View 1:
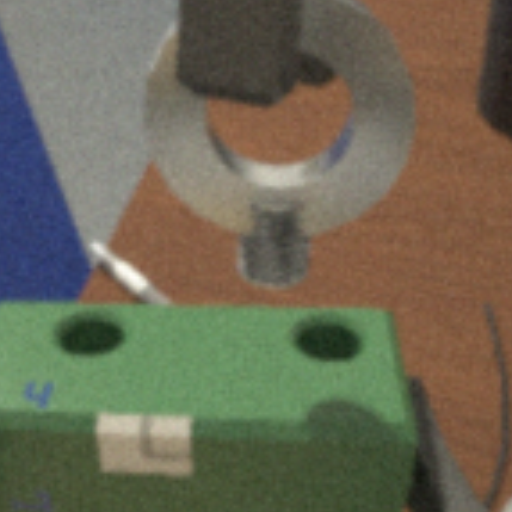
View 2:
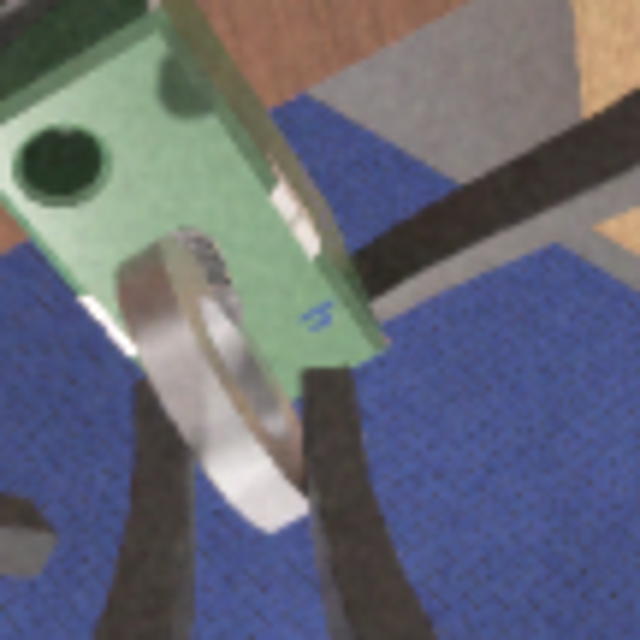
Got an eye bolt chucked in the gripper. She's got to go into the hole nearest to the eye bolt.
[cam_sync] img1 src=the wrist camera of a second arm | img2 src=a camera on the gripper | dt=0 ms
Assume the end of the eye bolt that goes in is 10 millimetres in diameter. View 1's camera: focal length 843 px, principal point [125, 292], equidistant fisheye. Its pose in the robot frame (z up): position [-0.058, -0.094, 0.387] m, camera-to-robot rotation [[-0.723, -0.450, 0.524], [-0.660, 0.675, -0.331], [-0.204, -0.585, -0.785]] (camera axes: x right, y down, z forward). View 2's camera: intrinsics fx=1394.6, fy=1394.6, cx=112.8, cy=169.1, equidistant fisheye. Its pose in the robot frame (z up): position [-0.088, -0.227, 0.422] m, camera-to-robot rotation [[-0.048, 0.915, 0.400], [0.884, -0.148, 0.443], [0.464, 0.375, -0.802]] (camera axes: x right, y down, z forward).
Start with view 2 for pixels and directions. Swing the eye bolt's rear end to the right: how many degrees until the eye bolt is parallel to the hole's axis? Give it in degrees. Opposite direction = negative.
-1
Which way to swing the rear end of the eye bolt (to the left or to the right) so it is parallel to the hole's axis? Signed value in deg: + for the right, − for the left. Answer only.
-1
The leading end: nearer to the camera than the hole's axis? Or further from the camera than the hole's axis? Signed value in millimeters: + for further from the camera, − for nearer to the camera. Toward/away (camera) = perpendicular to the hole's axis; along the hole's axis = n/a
5.4
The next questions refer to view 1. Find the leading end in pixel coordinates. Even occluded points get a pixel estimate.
[273, 270]
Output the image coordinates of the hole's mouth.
[330, 337]
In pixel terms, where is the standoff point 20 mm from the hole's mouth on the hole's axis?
[337, 224]
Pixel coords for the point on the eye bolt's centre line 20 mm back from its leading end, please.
[278, 136]
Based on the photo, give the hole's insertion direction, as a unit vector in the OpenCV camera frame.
[0.07, 0.84, 0.53]
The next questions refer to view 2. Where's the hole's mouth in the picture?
[62, 166]
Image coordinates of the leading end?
[182, 260]
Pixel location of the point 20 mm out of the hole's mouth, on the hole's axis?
[77, 258]
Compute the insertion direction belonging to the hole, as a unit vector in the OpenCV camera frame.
[-0.12, -0.54, 0.83]
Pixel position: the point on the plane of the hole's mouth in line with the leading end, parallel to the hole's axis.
[160, 180]
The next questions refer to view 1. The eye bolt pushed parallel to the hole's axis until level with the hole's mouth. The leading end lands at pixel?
[270, 372]
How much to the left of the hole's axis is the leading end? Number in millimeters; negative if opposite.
8.9
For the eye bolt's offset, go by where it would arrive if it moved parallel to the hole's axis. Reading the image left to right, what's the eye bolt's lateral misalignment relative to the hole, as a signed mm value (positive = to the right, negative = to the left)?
-8.9 mm
